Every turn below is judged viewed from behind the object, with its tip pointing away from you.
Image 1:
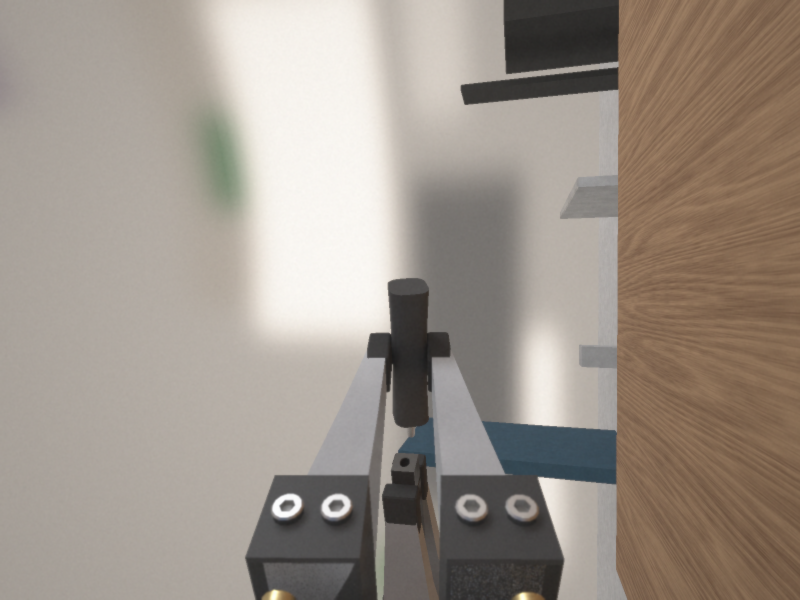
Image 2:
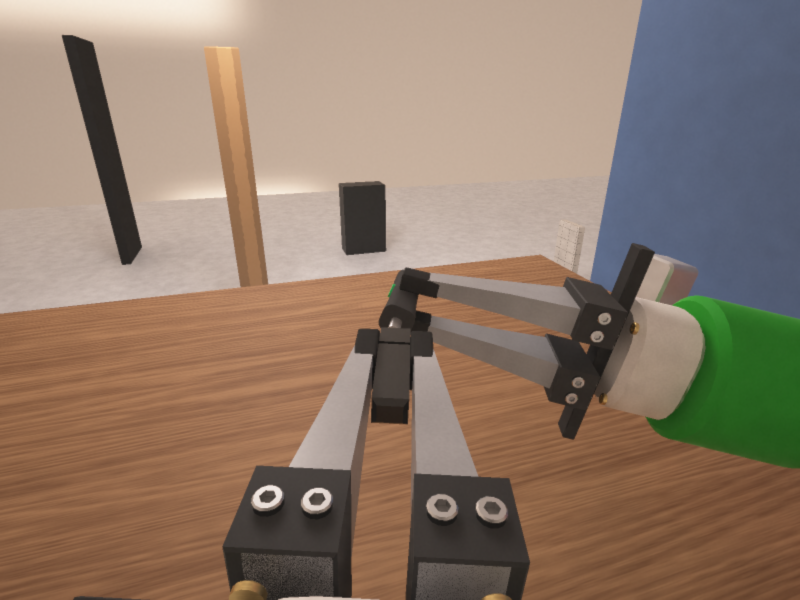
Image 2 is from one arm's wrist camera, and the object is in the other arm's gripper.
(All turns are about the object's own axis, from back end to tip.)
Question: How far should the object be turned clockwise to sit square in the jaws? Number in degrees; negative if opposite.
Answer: 11
